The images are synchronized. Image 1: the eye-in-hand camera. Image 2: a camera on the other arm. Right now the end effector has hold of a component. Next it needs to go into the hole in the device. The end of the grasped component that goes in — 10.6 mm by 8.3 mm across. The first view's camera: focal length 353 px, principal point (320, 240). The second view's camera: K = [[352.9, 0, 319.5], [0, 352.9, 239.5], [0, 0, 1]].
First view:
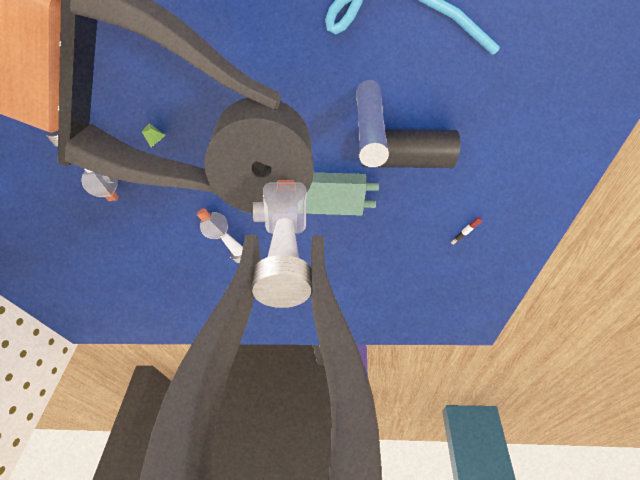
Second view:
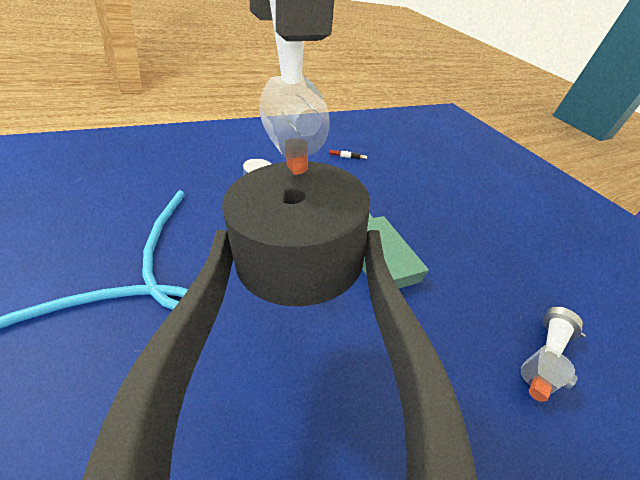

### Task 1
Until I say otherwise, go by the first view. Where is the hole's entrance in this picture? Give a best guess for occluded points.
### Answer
(261, 169)
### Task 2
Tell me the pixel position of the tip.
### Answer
(286, 184)
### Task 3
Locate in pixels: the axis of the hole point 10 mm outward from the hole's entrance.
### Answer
(260, 178)
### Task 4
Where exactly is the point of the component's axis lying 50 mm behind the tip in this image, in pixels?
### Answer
(284, 240)
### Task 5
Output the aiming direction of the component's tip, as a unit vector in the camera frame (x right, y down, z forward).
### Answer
[-0.05, -0.64, 0.76]
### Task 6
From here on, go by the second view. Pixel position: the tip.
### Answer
(296, 168)
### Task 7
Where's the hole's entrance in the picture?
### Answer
(292, 195)
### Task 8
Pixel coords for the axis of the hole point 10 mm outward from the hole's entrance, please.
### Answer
(290, 174)
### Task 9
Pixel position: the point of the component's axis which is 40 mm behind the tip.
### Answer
(291, 72)
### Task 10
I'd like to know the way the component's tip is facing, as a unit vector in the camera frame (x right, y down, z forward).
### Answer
[0.00, 0.74, 0.67]
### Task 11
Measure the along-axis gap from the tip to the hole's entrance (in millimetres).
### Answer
4 mm
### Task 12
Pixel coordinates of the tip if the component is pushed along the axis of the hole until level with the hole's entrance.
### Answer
(296, 176)
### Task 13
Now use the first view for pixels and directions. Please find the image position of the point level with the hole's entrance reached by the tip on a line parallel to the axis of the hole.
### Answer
(286, 180)
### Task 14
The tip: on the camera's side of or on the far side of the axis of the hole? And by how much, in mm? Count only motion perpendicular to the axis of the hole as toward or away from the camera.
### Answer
Far side, 6 mm
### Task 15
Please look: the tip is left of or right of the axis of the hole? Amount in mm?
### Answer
Right, 14 mm
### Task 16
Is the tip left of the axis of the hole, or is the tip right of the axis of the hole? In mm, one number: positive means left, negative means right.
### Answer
-14
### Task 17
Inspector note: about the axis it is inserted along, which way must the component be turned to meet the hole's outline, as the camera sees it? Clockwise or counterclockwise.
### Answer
clockwise
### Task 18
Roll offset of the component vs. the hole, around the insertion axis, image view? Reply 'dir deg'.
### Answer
ccw 23.9
